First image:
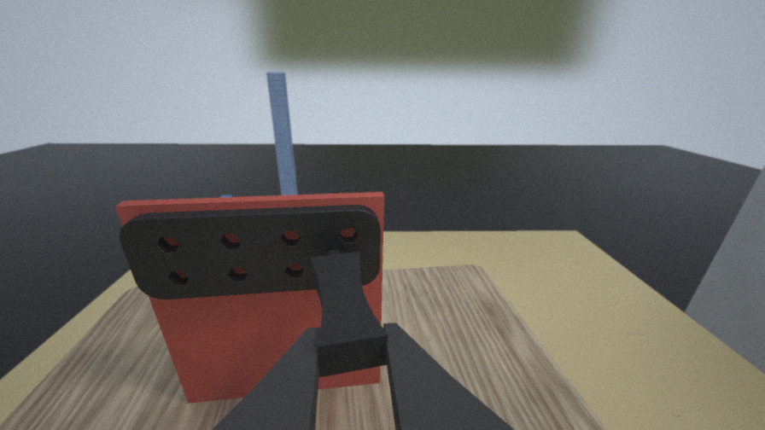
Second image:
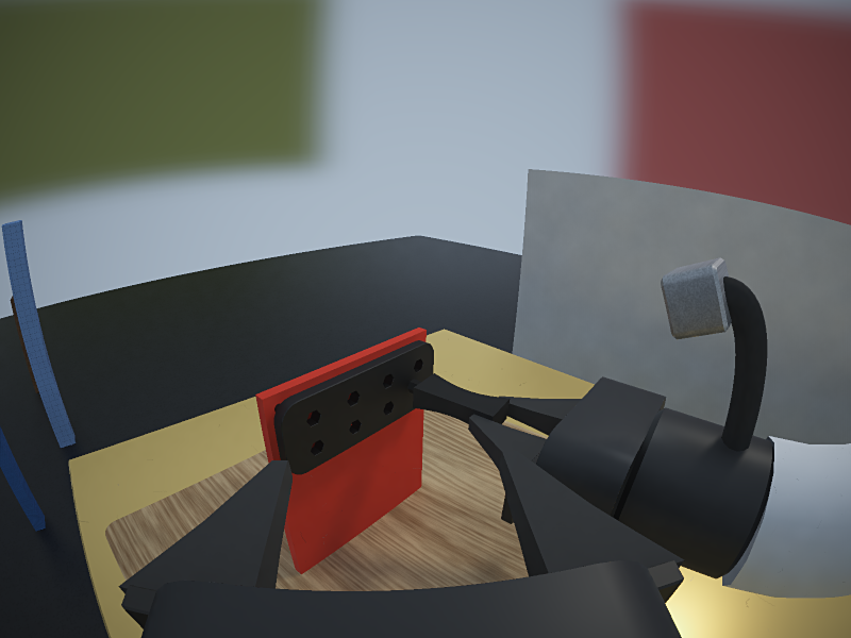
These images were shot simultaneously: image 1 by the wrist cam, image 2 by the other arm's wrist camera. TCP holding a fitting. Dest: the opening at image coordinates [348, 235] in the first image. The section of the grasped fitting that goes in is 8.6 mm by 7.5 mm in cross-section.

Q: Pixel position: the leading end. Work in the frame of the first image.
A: (333, 256)
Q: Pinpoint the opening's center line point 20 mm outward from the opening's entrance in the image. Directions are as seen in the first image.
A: (350, 258)
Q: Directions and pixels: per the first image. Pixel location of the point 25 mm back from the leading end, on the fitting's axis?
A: (340, 288)
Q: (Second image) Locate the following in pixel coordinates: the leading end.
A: (411, 385)
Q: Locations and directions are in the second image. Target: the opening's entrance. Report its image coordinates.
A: (418, 365)
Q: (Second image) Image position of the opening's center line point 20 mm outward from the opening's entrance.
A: (445, 375)
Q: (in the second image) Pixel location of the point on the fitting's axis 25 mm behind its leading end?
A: (446, 398)
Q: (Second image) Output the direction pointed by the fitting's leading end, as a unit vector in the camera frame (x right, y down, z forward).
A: [-0.84, -0.23, 0.50]
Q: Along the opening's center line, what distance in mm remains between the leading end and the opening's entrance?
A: 0.6 mm
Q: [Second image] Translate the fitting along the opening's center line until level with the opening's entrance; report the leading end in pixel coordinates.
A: (410, 385)
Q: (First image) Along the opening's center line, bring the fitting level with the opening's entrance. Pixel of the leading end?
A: (333, 255)
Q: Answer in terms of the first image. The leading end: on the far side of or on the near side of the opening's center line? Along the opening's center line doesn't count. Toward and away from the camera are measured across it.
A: Far side
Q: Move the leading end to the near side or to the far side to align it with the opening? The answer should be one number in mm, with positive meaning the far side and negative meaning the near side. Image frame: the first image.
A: -10.5
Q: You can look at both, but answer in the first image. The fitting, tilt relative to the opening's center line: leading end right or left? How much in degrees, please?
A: 6 degrees left
